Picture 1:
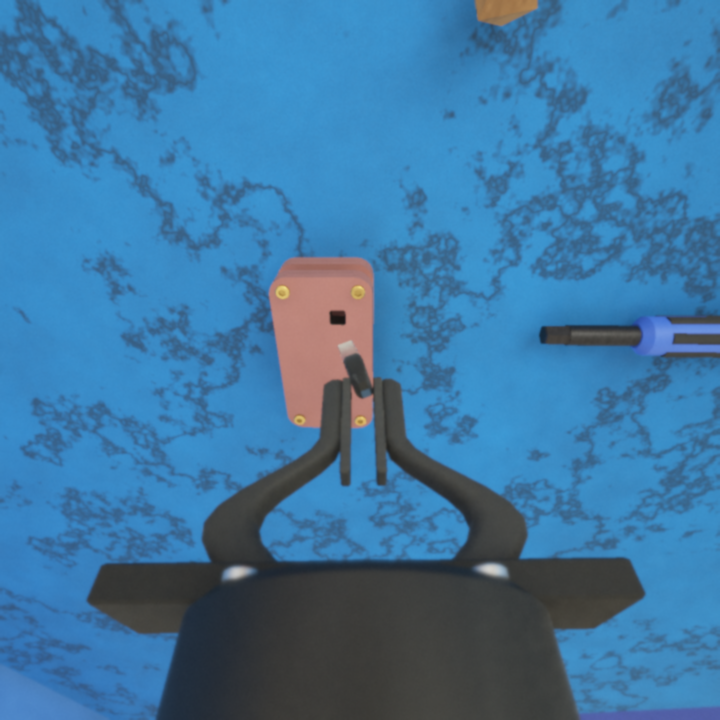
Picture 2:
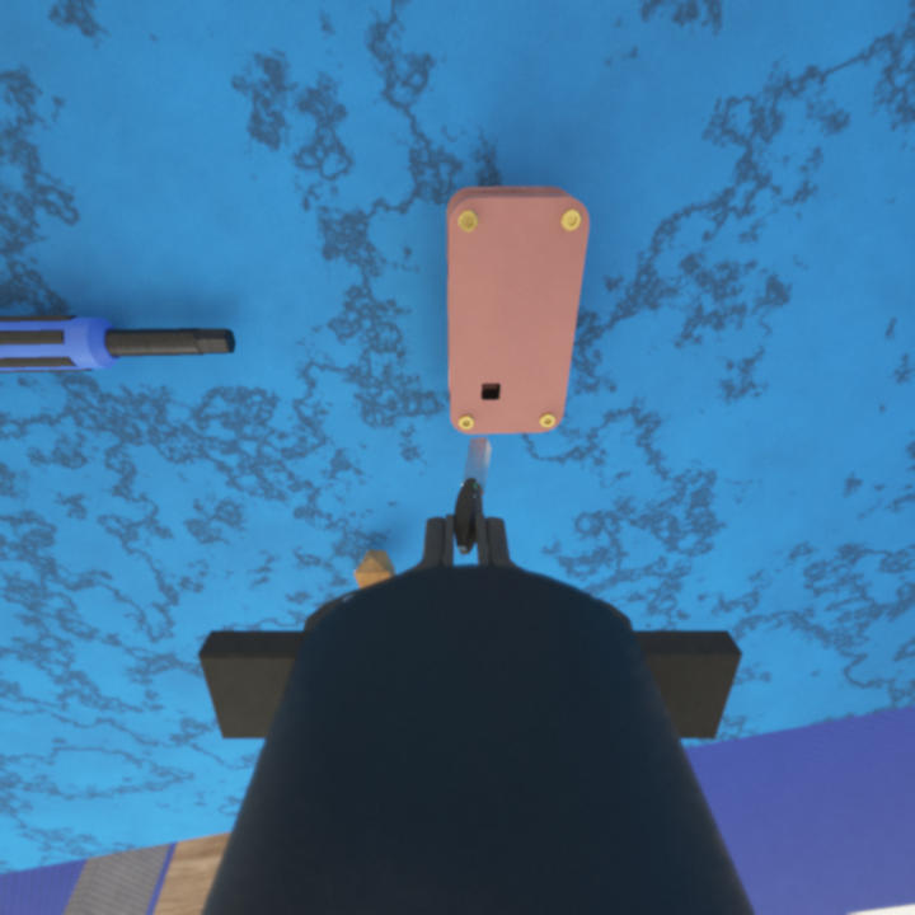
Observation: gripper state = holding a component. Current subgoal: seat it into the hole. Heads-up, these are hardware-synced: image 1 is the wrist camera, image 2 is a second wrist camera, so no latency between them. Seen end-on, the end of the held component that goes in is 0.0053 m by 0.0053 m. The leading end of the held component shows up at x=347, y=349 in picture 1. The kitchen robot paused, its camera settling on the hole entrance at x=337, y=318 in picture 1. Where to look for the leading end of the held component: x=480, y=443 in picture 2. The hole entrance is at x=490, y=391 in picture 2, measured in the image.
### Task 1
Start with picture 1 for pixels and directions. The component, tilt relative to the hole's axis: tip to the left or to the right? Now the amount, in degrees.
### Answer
left, 8 deg
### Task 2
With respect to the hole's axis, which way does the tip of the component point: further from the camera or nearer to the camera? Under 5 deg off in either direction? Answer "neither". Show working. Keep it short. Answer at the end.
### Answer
Tip at x=347, y=349
30 mm back along its center line: x=361, y=381
If it were straight, that would be at x=339, y=410
The difference has a component of 27.2 px nearer to the camera
At about 2.95 px/mm, that's 27.2 / 2.95 = 9.2 mm
Its back end leans asin(9.2 / 30) = 18° that way, so its tip points further from the camera
So: further
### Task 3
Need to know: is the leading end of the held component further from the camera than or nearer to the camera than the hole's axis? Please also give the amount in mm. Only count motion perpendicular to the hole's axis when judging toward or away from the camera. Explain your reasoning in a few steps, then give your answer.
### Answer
Picture 1: tip at x=347, y=349, hole at x=337, y=318
Picture 2: tip at x=480, y=443, hole at x=490, y=391
Let g be the gap along the axis, d the offset away from picture 1's camera, and s the offset to the right in picture 1
s ≈ 5.0 mm
In picture 1 it looks 9.7 mm out along the axis: 0.48 g + 0.88 d - 0.03 s = 9.7
In picture 2 it looks 14.1 mm out along the axis: 0.48 g - 0.81 d - 0.33 s = 14.1
Solving: g = 26.9 mm, d = -3.5 mm
So: nearer, 3.5 mm
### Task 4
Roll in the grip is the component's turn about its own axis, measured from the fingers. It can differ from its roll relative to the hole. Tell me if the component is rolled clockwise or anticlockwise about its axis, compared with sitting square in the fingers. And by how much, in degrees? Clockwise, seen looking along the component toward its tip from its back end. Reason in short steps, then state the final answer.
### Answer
Across its tip, its midline runs from x=339, y=352 to x=354, y=347
Square in the fingers, that would run from x=339, y=350 to x=355, y=349
So it's rolled about 18° anticlockwise
So: anticlockwise, 18 deg
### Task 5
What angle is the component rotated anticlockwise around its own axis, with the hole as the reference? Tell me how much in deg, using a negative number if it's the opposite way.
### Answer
17
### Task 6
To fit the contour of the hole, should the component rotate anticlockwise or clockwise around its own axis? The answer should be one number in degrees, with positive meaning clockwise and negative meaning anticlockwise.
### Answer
17
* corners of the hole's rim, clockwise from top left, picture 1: x=329, y=311, x=345, y=311, x=345, y=324, x=330, y=324
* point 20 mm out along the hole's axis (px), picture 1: x=332, y=345
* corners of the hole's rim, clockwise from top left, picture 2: x=482, y=383, x=500, y=383, x=499, y=399, x=481, y=399
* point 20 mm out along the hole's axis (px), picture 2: x=497, y=422
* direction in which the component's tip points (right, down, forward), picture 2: [0.15, -0.78, 0.61]
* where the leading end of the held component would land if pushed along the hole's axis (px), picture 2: x=474, y=398
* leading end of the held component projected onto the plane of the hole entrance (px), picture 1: x=351, y=312
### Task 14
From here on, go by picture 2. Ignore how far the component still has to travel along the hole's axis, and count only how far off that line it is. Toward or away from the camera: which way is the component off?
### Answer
Away from the camera
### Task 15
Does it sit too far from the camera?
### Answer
Yes.
